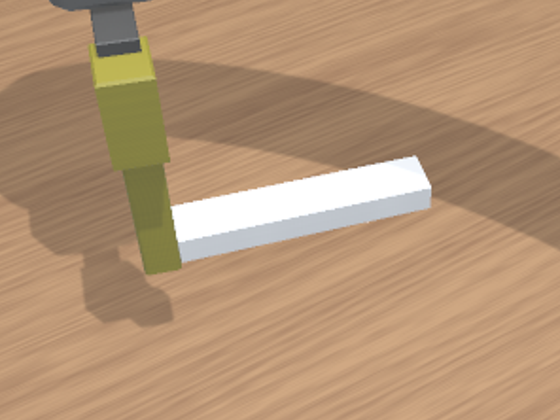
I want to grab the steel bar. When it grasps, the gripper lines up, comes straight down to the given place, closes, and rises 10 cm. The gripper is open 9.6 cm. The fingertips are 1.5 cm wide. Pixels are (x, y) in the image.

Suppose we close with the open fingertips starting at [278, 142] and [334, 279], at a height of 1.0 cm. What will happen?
It's held firmly, and lifts cleanly.
